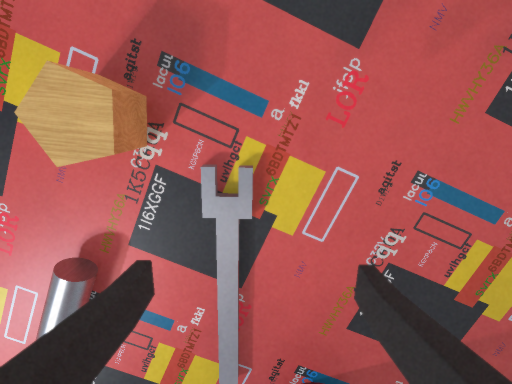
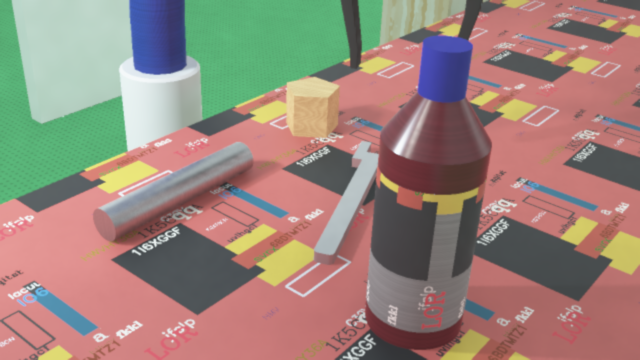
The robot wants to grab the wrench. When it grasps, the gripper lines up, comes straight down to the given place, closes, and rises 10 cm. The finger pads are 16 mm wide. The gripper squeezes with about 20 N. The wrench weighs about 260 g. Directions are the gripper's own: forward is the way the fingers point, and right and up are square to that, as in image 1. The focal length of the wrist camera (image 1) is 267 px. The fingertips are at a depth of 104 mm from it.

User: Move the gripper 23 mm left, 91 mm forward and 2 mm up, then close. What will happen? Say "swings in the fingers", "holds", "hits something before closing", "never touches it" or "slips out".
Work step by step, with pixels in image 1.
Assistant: Open fingertips: (168, 202) and (279, 204)
Their height above the table: 6 mm
Way in: clear.
The fingers overlap it by 3 mm from their tips.
Width at the pads: 34 mm
Once gripped, the pads press on it head-on.
Weight: about 260 g
Center of mass: (228, 276), 61 mm horizontally from the middle of where it's gripped
The pads can hold that.
Answer: holds
